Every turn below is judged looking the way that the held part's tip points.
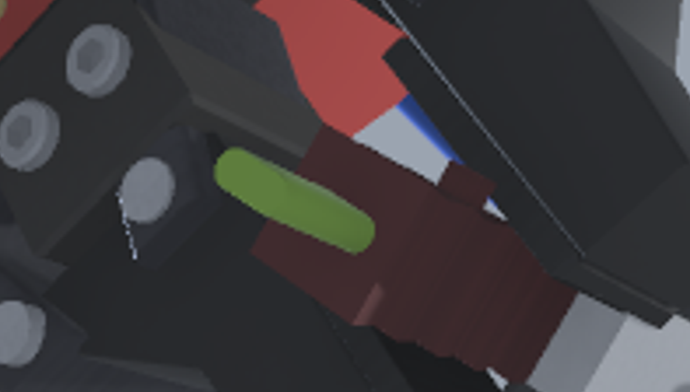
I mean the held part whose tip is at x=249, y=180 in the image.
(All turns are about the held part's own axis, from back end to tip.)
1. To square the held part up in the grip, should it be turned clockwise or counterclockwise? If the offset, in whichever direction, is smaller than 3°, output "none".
counterclockwise
